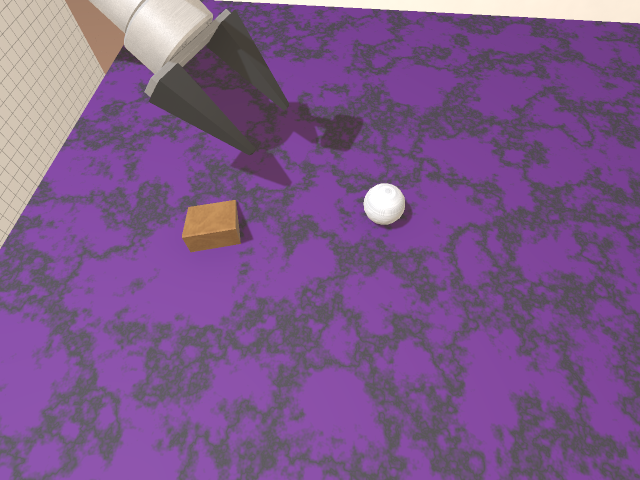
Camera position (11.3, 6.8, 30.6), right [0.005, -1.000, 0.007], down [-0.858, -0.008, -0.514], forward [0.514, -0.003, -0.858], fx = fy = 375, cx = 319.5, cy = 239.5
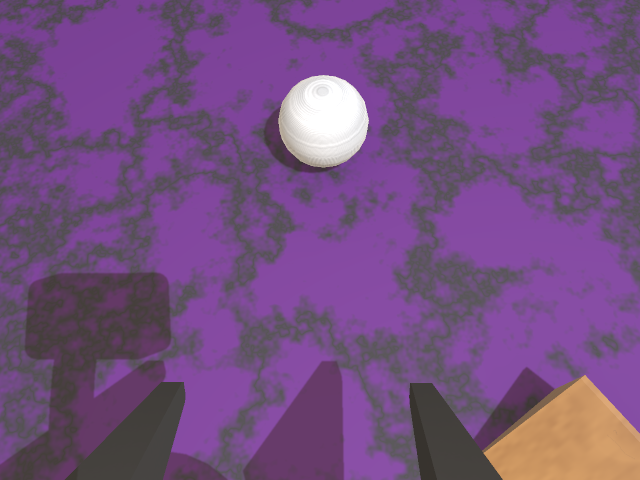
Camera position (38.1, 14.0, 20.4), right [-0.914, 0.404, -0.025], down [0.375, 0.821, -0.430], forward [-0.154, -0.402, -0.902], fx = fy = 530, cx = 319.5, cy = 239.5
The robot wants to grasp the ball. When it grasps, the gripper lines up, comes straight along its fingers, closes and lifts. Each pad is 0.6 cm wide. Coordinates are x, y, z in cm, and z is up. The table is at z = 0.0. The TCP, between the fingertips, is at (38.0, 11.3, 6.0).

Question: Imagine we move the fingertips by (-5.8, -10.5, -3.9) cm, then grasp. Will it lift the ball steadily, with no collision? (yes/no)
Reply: yes

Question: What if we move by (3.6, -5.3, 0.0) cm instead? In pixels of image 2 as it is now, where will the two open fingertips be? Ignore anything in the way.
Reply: (17, 272) and (217, 271)

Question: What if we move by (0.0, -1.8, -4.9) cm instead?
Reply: (204, 367) and (369, 367)
